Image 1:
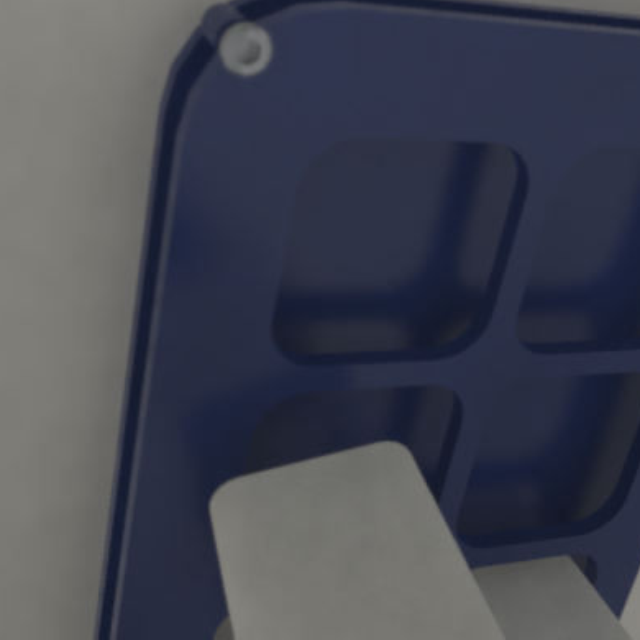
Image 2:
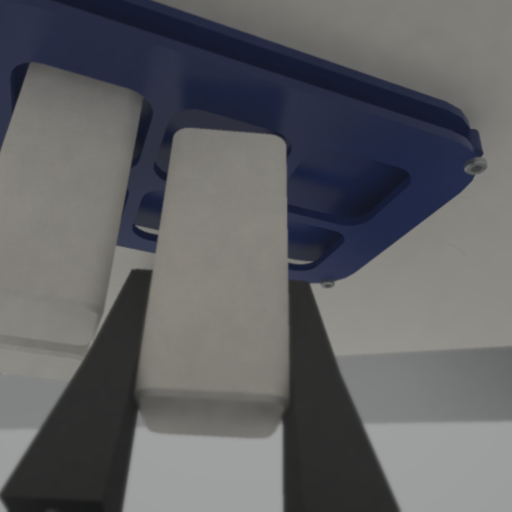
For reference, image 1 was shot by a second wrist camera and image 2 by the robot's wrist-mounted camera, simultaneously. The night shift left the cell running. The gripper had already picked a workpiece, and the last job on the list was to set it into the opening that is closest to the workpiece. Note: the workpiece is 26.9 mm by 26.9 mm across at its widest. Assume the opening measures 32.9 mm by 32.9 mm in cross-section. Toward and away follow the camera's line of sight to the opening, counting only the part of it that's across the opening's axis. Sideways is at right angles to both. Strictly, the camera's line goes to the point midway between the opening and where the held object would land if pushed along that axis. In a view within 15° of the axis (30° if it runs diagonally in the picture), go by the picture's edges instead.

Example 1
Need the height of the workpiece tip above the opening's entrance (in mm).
8.3 mm
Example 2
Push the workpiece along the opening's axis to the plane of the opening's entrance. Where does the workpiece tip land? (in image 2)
(230,142)
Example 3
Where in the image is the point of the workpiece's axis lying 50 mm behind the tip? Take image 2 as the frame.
(215,354)
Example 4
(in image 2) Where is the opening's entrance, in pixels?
(220,159)
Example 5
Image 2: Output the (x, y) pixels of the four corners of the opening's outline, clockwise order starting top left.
(175,102), (300,138), (254,203), (148,178)
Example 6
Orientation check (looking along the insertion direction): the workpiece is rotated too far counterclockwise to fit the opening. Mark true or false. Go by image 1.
True
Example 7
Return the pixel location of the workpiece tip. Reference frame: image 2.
(228,167)
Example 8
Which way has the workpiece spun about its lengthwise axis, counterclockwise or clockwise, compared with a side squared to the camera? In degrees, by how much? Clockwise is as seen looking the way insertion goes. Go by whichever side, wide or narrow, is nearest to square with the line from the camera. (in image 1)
clockwise, 8.8 degrees
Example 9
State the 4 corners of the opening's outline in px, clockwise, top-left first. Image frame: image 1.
(258,395), (473,381), (423,556), (223,584)
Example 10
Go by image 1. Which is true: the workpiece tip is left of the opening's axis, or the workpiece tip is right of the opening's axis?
left
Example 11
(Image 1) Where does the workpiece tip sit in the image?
(316,530)
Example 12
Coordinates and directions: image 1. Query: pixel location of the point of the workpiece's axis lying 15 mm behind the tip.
(349,624)
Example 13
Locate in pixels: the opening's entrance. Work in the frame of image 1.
(348,483)
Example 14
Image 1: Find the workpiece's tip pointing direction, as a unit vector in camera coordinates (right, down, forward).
[-0.23, -0.41, 0.88]
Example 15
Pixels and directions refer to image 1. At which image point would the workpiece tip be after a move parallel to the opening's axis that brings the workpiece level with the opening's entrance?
(296,487)
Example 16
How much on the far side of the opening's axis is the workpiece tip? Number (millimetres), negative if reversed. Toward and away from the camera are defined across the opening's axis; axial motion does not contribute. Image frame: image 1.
-4.3
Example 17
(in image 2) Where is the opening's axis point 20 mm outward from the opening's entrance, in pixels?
(214,222)
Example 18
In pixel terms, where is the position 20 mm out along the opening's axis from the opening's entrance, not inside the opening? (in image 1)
(407,591)
